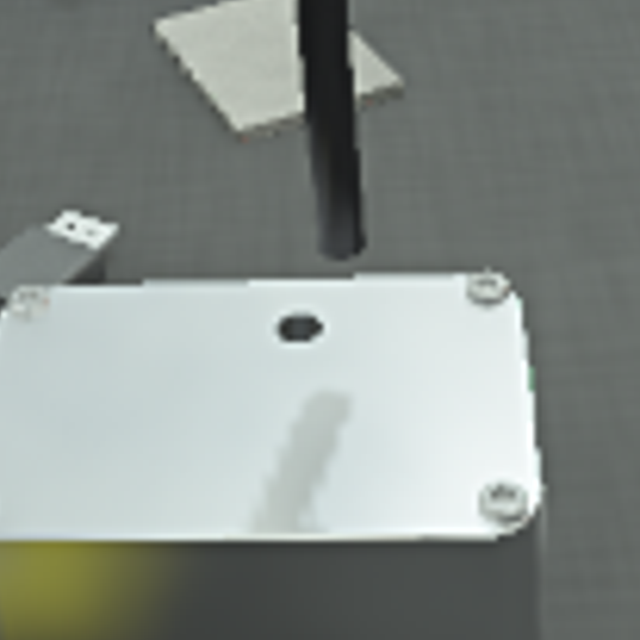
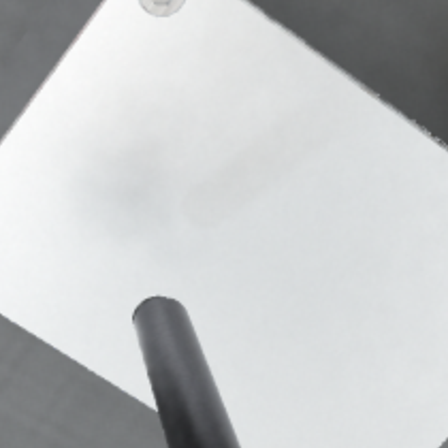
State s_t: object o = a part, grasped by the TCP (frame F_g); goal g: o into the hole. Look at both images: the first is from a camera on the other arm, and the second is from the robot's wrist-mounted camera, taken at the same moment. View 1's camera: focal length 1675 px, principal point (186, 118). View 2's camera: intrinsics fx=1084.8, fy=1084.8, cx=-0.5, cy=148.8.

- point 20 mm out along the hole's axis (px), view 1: (288, 225)
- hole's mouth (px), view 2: (156, 318)
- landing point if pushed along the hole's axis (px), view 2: (139, 256)
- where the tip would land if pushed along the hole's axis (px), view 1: (350, 353)
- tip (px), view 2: (161, 322)
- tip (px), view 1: (341, 245)
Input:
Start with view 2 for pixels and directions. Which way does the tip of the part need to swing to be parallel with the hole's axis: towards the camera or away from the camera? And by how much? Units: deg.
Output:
0°
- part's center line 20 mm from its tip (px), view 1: (332, 131)
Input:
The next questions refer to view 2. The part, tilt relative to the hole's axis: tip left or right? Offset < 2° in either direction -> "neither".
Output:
neither
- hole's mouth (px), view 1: (299, 328)
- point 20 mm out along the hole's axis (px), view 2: (180, 388)
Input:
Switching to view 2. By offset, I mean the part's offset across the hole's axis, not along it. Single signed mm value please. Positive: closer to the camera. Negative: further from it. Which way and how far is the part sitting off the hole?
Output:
10.5
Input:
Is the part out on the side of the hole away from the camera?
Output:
No
